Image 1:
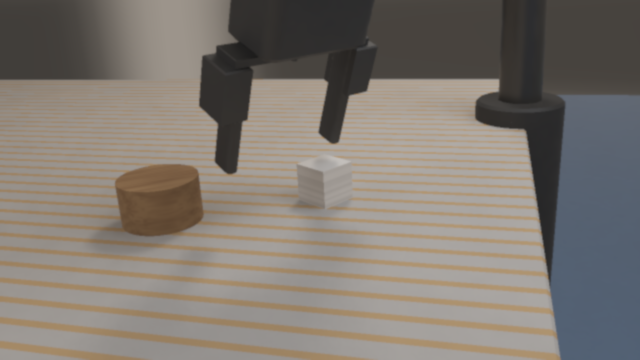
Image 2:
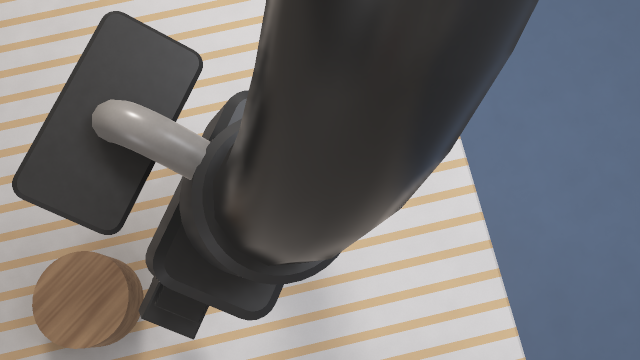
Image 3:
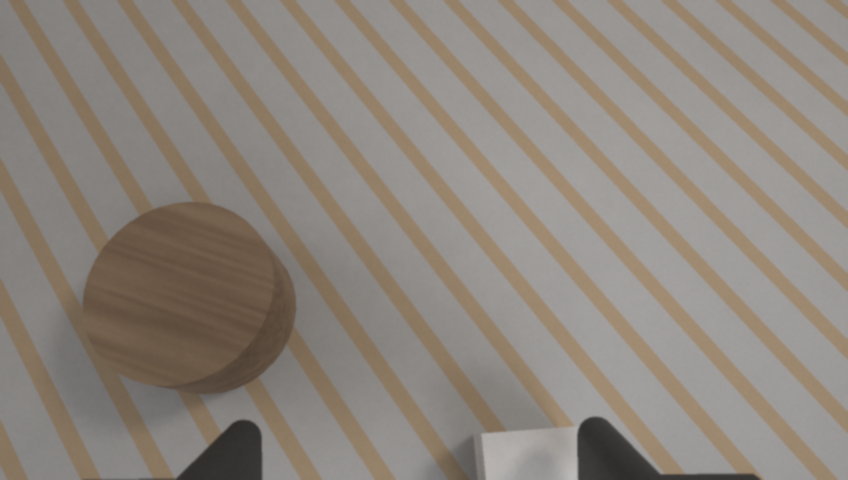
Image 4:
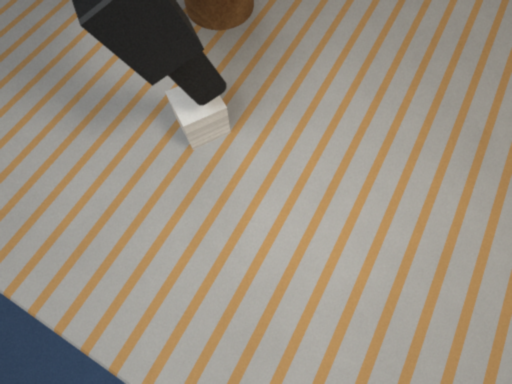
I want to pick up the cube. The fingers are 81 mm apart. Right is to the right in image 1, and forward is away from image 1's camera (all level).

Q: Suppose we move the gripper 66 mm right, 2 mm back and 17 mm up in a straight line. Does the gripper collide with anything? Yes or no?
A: No
